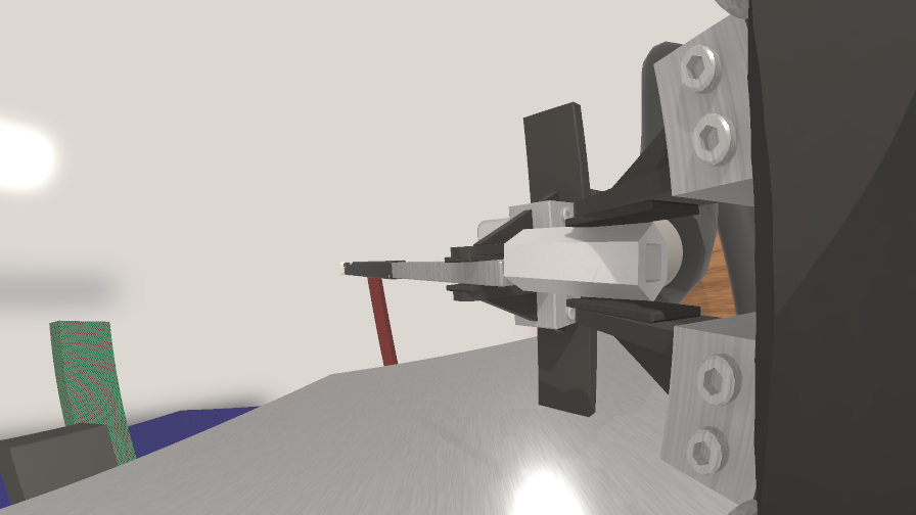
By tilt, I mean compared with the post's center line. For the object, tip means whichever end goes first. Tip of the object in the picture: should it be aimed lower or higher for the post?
lower
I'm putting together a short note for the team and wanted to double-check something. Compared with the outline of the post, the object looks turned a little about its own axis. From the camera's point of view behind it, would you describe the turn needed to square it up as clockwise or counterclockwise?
Counterclockwise
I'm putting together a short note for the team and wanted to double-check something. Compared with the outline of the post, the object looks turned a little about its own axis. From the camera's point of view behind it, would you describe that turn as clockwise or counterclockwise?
Clockwise
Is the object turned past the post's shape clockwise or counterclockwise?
clockwise
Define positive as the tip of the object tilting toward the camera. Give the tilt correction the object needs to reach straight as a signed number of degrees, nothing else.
-4.9
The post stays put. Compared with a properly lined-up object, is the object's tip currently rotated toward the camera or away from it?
The tip is rotated 4.9° toward the camera.
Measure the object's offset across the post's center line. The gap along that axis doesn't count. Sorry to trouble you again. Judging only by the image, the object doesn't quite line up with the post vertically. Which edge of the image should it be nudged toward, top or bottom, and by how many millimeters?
Bottom, 3.2 mm
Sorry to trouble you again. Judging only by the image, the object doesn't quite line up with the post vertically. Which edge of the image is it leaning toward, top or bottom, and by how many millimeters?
Top, 3.2 mm
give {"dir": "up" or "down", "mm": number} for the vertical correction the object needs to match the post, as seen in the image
{"dir": "down", "mm": 3.2}
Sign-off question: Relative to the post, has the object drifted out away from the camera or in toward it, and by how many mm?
In toward the camera, 1.2 mm
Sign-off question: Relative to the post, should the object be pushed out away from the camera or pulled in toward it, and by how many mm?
Out away from the camera, 1.2 mm
